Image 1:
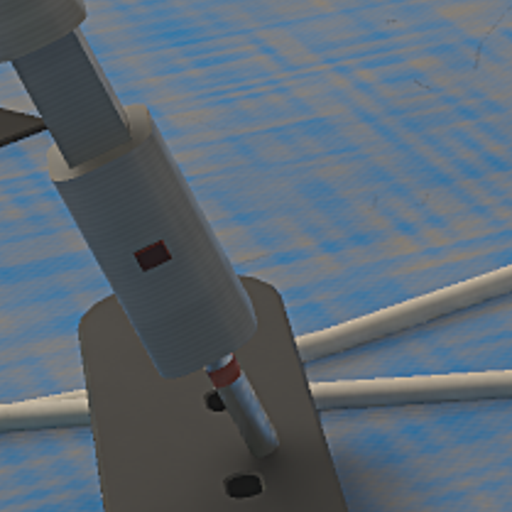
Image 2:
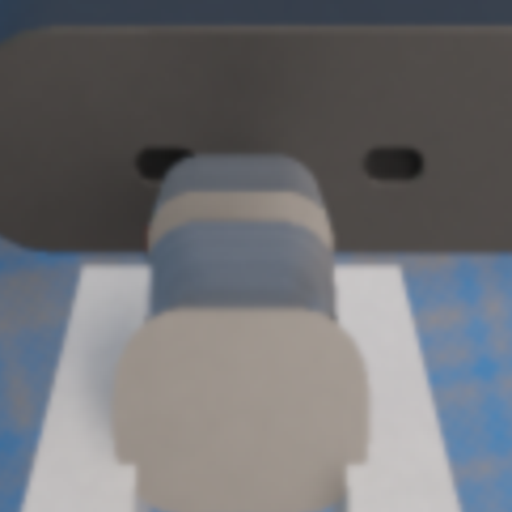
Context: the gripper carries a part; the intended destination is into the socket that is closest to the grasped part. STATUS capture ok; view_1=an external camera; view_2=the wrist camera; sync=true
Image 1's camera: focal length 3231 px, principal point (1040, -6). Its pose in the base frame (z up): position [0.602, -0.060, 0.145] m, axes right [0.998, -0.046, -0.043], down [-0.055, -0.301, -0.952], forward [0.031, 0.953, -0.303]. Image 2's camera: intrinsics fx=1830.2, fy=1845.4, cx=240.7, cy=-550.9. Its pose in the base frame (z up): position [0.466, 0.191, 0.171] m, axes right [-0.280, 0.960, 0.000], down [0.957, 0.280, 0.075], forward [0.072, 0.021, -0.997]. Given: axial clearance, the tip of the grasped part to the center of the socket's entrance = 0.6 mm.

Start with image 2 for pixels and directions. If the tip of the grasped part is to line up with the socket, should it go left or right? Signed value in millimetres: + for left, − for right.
6.5
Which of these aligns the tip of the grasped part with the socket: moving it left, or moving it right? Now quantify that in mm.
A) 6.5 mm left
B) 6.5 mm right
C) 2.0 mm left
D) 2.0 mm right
A
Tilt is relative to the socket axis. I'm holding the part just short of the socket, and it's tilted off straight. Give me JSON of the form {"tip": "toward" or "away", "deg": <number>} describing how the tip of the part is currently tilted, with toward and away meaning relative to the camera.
{"tip": "away", "deg": 19}
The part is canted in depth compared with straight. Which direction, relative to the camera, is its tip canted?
Away from the camera
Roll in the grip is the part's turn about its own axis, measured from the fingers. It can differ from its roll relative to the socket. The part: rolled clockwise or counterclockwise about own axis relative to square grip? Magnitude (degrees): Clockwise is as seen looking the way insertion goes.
0°
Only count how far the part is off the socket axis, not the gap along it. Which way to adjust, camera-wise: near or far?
Near.
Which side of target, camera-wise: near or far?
Far.
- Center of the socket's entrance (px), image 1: (244, 484)
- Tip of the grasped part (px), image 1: (264, 444)
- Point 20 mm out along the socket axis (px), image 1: (217, 277)
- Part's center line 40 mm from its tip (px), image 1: (61, 73)
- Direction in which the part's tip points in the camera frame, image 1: [0.35, 0.86, 0.38]
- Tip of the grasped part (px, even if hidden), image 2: (239, 197)
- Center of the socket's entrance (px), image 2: (164, 166)
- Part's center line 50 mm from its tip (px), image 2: (240, 316)
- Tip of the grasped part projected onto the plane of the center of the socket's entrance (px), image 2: (239, 194)
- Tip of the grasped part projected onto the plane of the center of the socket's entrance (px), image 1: (265, 450)
